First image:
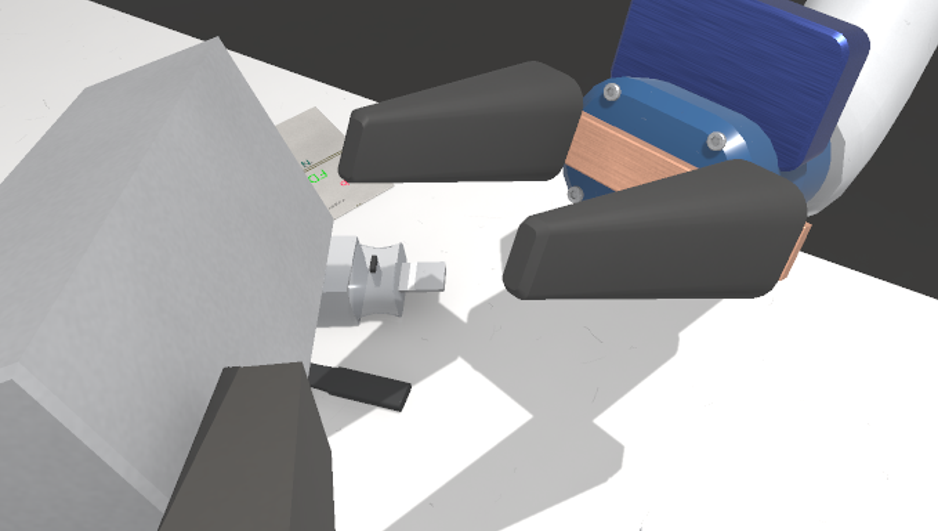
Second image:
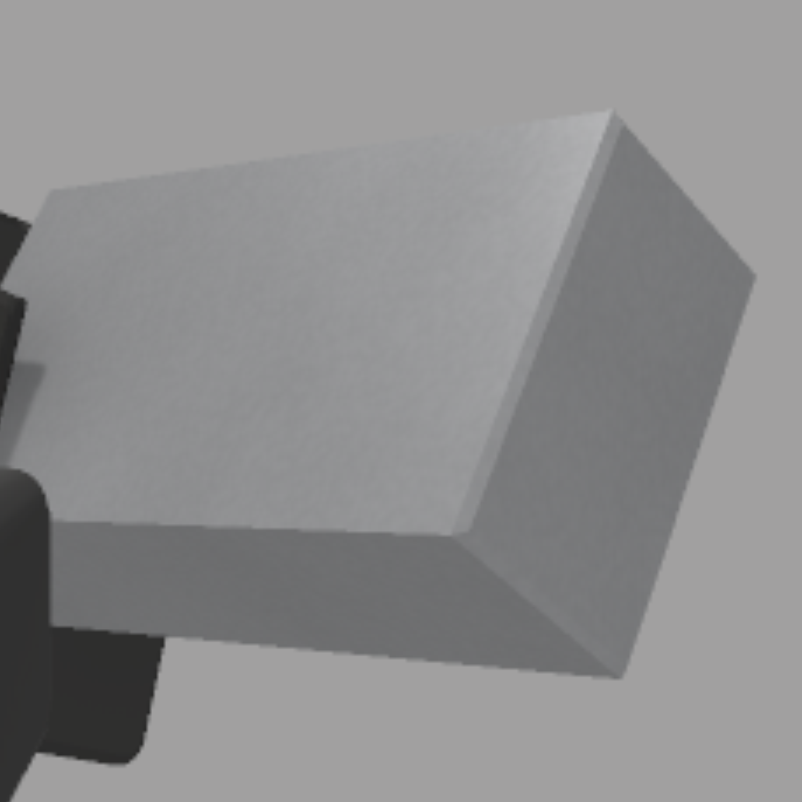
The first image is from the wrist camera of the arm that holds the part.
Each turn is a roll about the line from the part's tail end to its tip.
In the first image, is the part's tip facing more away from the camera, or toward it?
Away
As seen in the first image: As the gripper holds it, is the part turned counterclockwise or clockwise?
Counterclockwise
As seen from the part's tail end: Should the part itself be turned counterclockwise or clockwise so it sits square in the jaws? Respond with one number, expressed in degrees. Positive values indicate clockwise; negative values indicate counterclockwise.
16
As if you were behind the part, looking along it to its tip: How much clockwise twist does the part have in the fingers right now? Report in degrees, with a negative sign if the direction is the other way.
-16
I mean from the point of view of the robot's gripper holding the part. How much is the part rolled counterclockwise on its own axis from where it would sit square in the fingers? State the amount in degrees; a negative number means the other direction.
16
